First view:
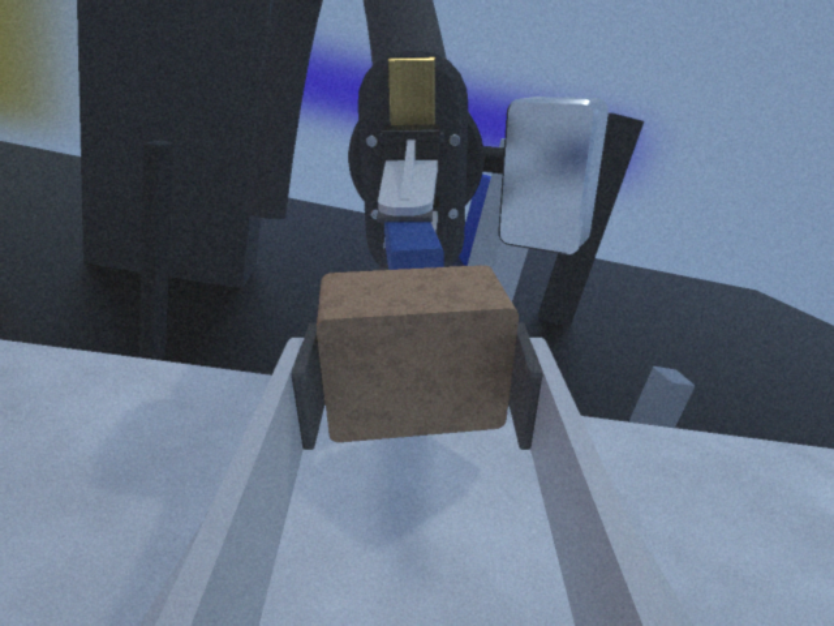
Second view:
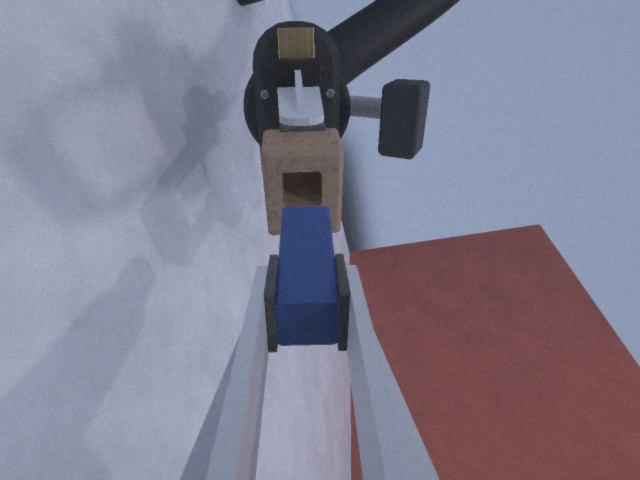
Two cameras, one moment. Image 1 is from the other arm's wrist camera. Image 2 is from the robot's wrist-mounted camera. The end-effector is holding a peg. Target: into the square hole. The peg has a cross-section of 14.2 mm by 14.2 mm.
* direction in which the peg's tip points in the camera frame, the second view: [-0.04, -0.60, 0.80]
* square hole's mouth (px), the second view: [302, 189]
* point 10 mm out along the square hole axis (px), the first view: [417, 304]
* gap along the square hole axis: 26.0 mm
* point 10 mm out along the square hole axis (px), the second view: [303, 204]
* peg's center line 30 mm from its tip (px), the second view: [307, 295]
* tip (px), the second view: [306, 226]
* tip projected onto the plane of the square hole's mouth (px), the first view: [431, 323]
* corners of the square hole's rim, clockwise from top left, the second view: [281, 172], [322, 171], [321, 205], [283, 207]
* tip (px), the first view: [417, 274]

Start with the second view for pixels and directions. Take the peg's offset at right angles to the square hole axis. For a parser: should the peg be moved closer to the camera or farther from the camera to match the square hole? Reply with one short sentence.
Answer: It should be moved farther from the camera.

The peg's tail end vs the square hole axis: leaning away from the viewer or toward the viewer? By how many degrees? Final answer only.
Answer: toward, 1 degree

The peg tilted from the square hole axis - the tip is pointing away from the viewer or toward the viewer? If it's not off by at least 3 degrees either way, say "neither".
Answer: neither
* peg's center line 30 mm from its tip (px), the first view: [407, 237]

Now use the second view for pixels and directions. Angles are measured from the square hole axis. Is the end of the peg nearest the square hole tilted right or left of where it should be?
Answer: right

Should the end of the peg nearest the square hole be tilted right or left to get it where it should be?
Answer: left
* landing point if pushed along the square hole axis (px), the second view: [303, 184]
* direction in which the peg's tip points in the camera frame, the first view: [0.11, 0.47, -0.87]
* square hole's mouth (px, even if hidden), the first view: [422, 325]

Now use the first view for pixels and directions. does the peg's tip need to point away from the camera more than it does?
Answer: yes

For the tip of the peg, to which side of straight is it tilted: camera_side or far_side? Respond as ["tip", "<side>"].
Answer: ["tip", "camera_side"]
